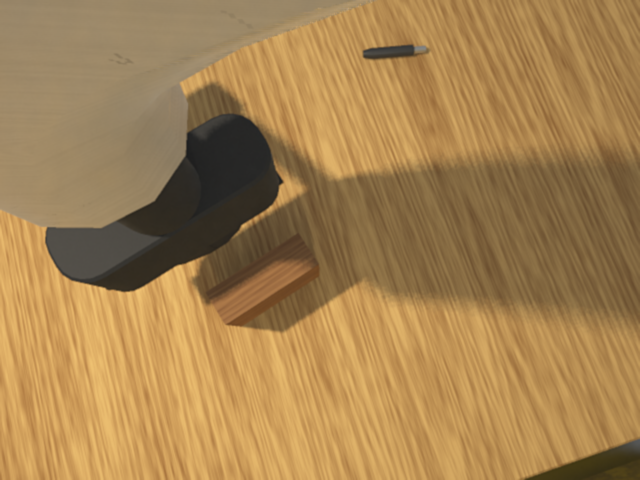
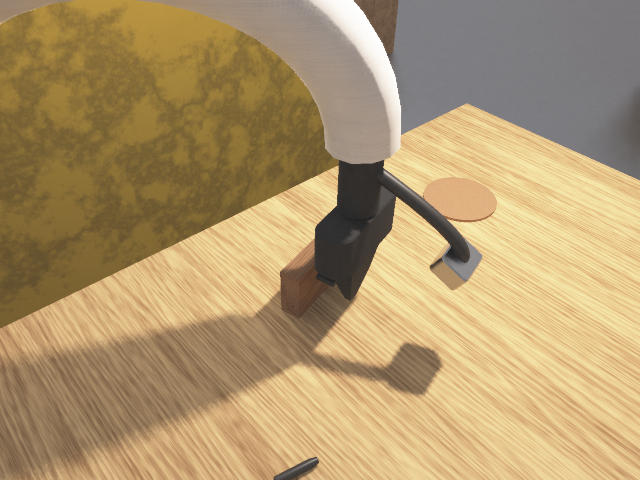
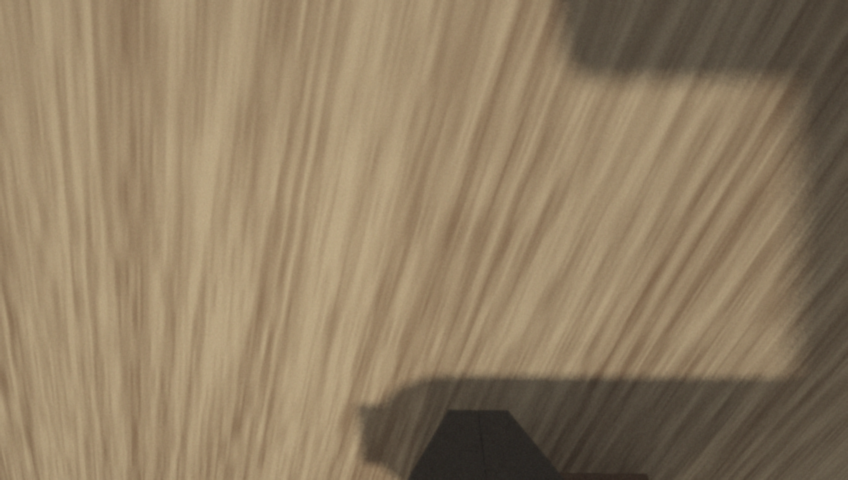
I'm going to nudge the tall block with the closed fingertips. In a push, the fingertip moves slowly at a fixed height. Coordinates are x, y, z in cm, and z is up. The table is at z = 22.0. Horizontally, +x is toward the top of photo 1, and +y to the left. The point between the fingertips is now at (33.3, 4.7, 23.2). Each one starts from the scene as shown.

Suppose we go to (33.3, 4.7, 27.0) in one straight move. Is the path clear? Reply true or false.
true

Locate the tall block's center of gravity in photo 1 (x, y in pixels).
(267, 283)

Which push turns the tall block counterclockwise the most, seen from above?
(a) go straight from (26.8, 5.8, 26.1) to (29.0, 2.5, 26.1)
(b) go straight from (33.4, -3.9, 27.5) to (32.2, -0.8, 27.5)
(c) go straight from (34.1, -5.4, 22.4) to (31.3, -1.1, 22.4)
(b)

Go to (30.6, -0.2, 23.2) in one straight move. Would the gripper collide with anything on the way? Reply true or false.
true
